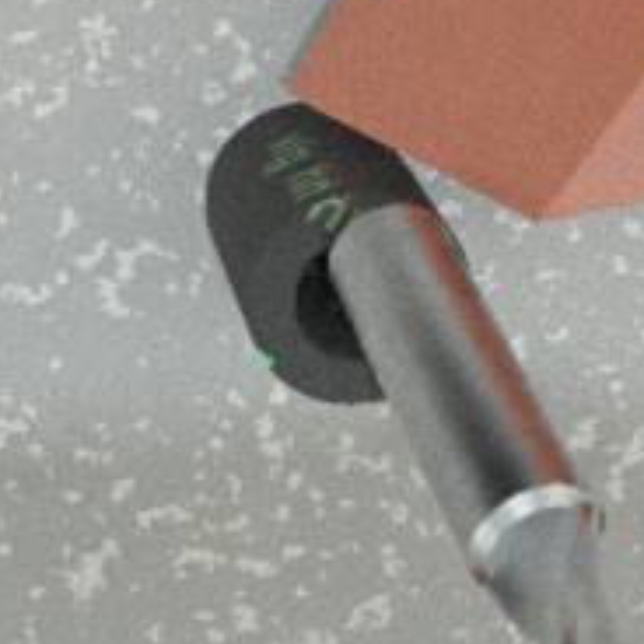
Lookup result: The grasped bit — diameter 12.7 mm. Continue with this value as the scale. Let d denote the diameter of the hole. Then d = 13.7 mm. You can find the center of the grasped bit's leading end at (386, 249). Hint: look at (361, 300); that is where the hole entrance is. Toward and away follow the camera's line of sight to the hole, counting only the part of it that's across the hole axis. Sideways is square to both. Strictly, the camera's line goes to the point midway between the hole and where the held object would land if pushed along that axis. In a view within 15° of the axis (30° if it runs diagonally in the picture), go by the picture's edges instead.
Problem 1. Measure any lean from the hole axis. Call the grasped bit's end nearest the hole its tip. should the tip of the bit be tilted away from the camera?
yes

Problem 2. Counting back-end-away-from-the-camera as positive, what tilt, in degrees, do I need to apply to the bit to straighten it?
-16 degrees

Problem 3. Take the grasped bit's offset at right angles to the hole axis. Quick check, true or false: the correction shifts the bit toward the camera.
False

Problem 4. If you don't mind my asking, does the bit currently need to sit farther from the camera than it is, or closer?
farther

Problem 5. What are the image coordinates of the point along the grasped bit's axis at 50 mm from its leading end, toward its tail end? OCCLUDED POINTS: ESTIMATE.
(557, 579)

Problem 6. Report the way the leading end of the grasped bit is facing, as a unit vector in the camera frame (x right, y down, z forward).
[-0.40, -0.57, 0.72]

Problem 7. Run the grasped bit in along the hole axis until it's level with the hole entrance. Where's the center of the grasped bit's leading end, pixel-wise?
(372, 226)

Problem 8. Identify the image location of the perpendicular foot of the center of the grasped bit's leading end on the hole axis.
(374, 325)
